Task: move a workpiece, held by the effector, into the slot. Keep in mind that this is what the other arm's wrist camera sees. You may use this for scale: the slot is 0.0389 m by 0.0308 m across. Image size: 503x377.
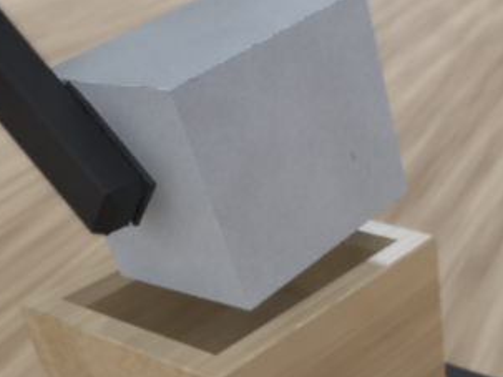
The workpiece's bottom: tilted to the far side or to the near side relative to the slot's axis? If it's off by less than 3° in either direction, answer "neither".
neither

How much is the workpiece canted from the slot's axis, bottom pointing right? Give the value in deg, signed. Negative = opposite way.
+7

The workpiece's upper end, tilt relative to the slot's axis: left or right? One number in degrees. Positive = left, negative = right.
+7
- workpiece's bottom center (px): (267, 233)
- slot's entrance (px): (235, 268)
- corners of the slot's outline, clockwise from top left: (78, 296), (250, 209), (382, 242), (216, 345)
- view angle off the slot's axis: 66°
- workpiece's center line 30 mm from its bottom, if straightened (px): (231, 35)
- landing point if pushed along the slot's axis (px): (271, 258)
